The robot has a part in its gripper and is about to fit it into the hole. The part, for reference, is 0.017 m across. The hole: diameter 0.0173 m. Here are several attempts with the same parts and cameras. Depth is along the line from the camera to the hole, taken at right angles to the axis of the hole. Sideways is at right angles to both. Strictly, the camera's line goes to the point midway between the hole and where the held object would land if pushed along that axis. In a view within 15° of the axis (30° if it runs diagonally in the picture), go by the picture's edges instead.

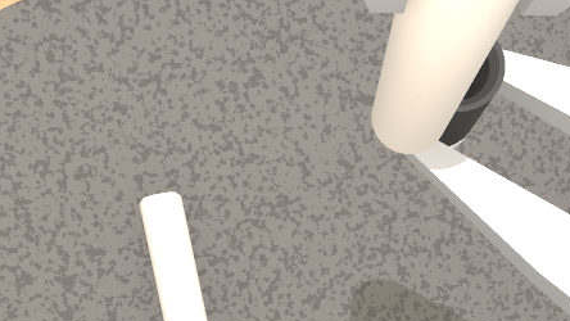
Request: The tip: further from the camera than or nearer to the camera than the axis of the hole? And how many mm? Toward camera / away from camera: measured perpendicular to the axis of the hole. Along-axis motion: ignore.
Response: 22 mm nearer

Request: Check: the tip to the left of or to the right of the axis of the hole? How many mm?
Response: 5 mm left
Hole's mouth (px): [456, 64]

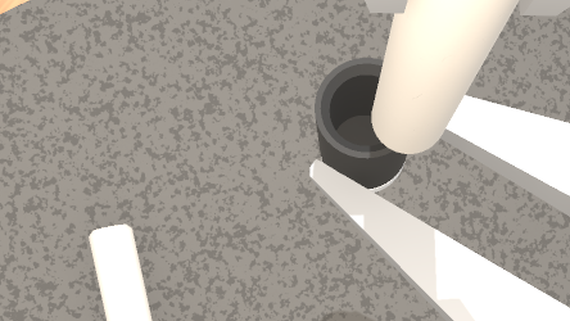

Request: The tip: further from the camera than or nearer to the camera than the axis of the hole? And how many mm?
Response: 2 mm nearer

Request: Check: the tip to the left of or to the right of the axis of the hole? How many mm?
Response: 10 mm right
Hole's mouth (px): [366, 107]

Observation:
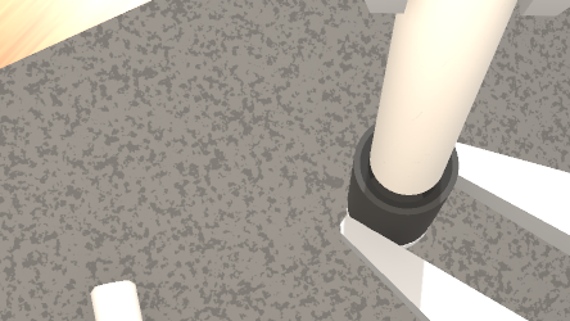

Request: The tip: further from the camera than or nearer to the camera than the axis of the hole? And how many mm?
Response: 0 mm

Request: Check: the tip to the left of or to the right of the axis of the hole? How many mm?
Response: 0 mm
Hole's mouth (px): [406, 163]

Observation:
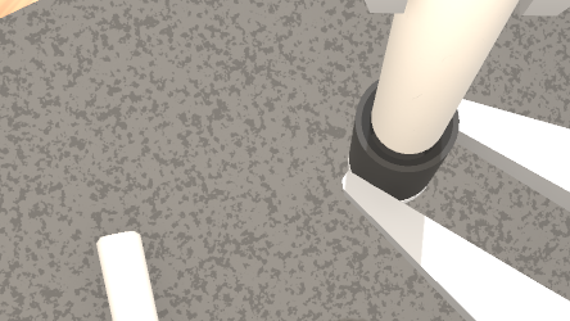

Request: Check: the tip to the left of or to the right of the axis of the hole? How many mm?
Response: 0 mm
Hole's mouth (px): [407, 121]

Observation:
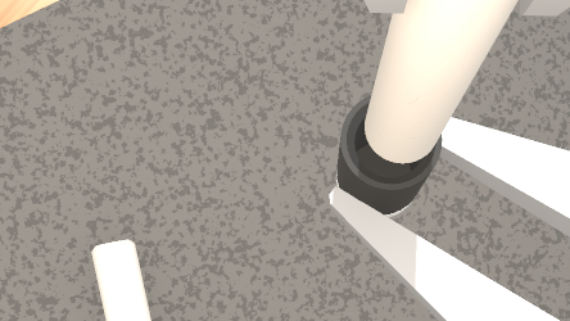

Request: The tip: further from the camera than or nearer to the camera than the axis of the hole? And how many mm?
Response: 1 mm further

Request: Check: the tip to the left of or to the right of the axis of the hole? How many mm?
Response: 1 mm right
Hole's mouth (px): [391, 140]

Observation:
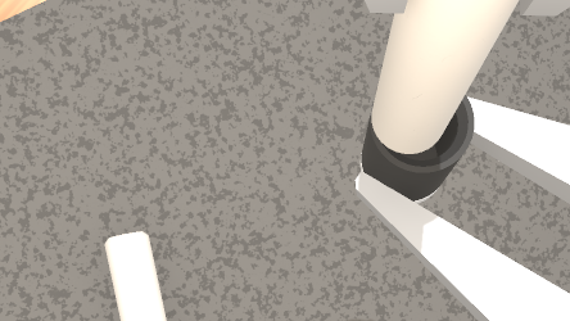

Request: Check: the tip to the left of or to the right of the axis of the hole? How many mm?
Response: 3 mm left
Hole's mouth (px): [422, 121]

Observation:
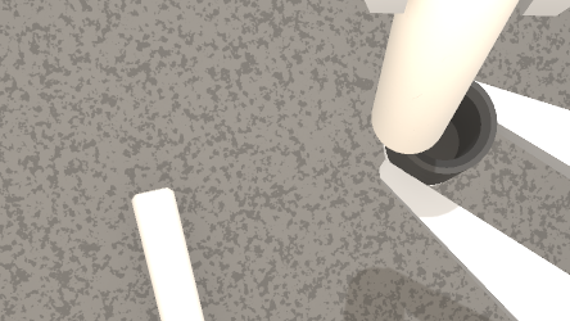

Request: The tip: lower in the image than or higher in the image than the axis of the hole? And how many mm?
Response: 0 mm

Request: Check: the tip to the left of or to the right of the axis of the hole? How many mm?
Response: 10 mm left
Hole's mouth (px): [446, 123]

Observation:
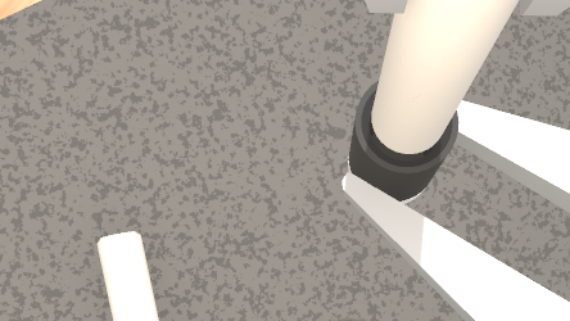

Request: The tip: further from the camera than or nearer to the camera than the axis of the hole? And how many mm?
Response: 0 mm

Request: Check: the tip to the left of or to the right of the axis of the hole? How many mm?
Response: 0 mm
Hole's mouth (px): [406, 122]
